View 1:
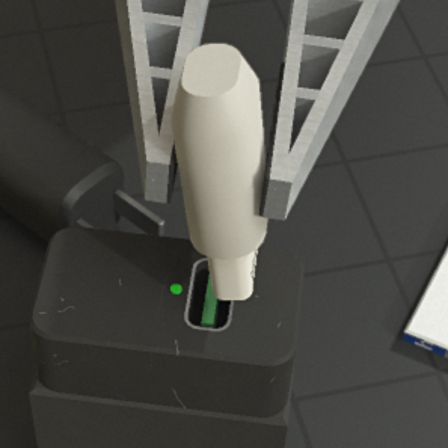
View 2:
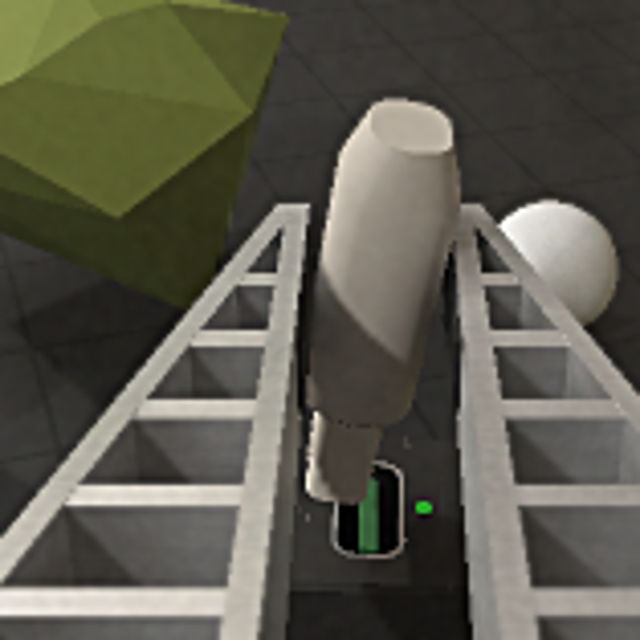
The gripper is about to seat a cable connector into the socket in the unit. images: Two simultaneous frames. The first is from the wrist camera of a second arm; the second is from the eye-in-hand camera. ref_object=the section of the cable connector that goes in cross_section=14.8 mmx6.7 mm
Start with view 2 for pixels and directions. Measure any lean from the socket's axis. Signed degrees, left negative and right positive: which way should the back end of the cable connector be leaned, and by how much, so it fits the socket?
-7.9°
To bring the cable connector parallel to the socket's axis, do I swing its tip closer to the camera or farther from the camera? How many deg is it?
Closer, 0.3°
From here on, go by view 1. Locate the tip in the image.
x=236, y=267
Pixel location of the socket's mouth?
x=211, y=293
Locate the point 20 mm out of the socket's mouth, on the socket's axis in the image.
x=216, y=216
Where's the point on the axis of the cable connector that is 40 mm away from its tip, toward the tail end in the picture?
x=213, y=83
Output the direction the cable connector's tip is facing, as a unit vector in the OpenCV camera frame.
[0.13, 0.59, 0.80]
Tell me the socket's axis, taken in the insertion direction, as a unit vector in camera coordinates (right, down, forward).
[-0.01, 0.57, 0.82]
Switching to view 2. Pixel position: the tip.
x=337, y=459
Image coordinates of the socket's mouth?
x=368, y=508
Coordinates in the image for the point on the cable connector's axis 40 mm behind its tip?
x=406, y=148
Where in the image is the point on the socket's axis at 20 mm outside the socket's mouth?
x=377, y=367
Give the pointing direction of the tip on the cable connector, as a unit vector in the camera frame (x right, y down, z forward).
[-0.19, 0.86, 0.48]
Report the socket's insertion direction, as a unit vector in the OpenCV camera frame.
[-0.05, 0.87, 0.48]
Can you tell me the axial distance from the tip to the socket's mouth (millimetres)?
7 mm
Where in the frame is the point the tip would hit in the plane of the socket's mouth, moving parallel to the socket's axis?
x=335, y=509
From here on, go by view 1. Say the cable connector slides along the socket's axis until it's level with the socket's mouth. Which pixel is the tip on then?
x=233, y=294
